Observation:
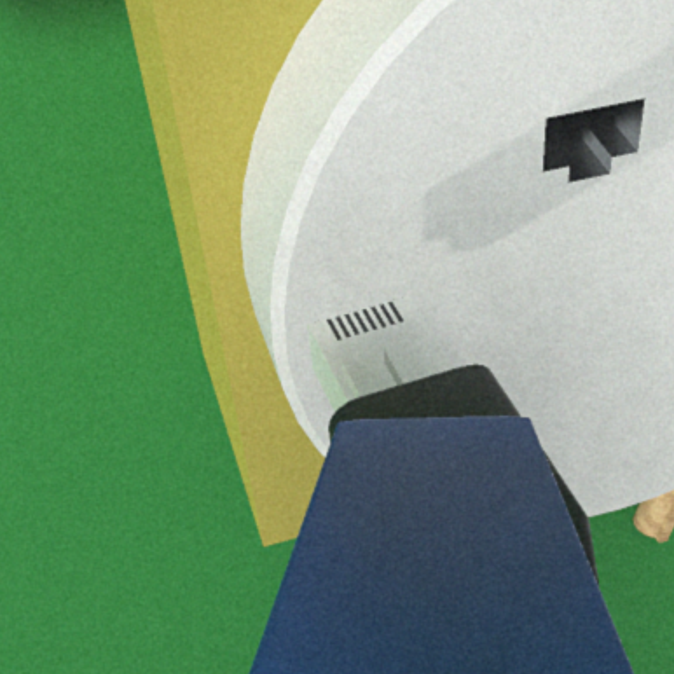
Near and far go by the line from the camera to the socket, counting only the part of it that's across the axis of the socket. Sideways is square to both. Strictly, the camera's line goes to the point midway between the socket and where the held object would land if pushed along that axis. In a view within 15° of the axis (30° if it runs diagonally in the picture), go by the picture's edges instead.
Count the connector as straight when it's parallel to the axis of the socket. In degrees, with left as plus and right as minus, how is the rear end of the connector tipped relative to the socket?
-3°

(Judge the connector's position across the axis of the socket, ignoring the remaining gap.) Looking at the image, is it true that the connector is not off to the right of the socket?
Yes

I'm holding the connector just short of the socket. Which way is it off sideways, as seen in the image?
Left.

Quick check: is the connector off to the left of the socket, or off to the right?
It's off to the left.
